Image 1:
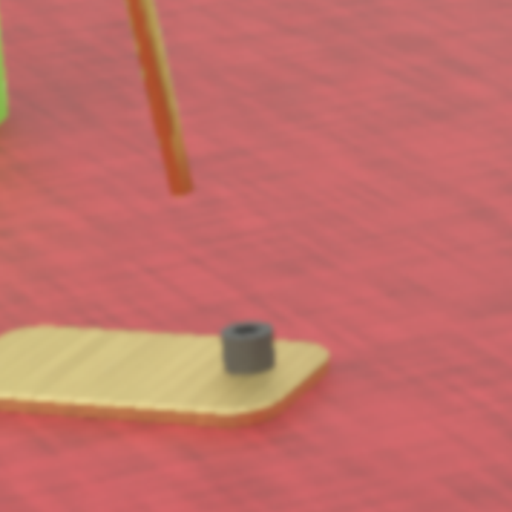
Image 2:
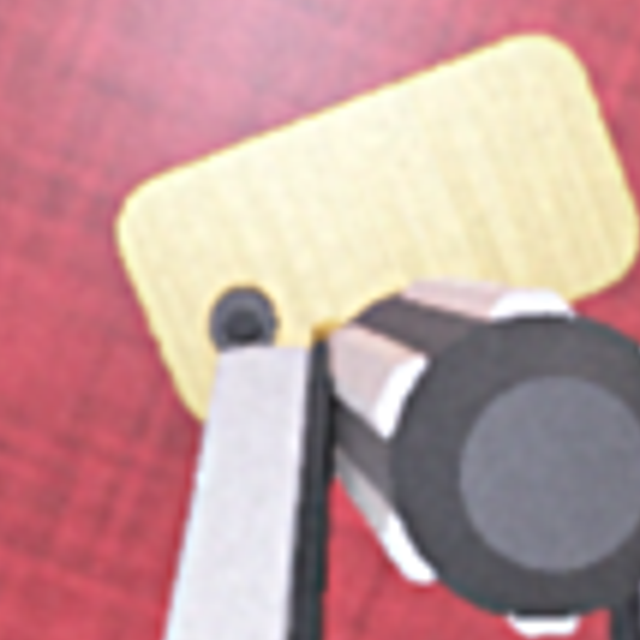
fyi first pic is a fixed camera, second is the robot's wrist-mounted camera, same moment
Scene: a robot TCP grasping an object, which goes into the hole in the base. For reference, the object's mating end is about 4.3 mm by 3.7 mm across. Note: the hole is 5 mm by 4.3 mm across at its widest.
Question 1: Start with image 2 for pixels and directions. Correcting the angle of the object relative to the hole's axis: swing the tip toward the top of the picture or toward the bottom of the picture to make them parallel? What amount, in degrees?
7° up

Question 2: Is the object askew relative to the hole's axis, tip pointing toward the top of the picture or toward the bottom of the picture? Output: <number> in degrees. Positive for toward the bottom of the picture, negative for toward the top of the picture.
7

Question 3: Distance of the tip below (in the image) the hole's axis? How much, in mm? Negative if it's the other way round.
-2.3

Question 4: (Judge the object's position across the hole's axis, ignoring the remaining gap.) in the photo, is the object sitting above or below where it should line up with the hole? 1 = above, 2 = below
1

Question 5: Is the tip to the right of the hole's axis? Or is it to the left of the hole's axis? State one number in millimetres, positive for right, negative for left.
9.4

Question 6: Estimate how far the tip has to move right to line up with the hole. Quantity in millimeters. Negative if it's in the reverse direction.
-9.4
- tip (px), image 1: (182,192)
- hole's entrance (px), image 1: (246,329)
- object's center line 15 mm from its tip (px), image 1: (162,101)
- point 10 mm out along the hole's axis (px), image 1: (241,268)
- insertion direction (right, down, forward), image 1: [0.11, 0.90, 0.41]
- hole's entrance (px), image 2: (243,327)
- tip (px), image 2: (328,336)
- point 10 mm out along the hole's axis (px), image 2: (241,341)
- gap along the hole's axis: 21.4 mm
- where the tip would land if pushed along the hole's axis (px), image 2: (323,306)
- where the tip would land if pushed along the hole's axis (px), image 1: (194,324)

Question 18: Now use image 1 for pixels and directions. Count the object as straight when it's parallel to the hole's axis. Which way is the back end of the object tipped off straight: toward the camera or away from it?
The back end is tipped toward the camera.
